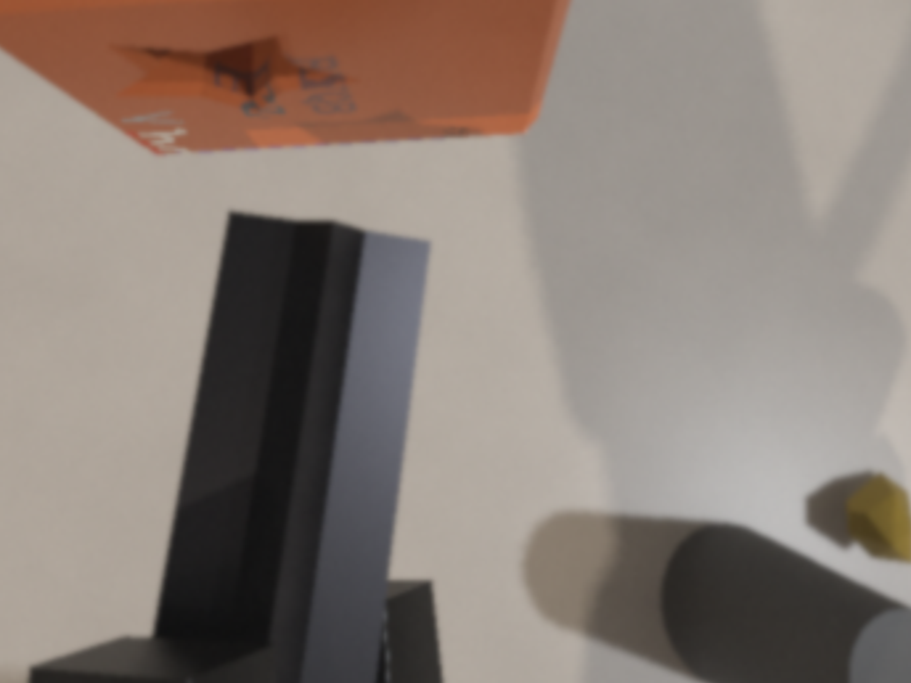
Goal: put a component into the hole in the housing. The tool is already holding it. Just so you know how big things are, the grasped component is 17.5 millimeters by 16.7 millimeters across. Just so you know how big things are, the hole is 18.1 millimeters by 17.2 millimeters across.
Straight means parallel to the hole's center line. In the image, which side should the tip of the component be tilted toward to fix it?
Left

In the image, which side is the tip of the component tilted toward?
Right

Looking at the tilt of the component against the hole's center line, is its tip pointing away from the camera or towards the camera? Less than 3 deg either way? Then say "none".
Towards

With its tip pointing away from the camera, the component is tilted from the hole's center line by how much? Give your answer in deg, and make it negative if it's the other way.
-5

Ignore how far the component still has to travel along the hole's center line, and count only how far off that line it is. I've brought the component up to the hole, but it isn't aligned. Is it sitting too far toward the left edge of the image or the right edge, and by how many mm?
The right edge, 8.6 mm

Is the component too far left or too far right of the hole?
right

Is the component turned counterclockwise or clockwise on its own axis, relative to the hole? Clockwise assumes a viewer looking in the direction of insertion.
Counterclockwise

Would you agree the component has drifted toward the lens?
No

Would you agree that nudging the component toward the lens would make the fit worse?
No

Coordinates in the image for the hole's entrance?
(226, 76)

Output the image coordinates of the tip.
(329, 228)

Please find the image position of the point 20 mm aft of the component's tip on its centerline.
(292, 468)

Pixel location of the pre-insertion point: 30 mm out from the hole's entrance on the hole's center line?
(221, 472)

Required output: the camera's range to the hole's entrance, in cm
7.8 cm

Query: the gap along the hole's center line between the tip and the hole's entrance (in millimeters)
11.3 mm

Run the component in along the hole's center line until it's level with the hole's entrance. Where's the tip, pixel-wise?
(326, 105)
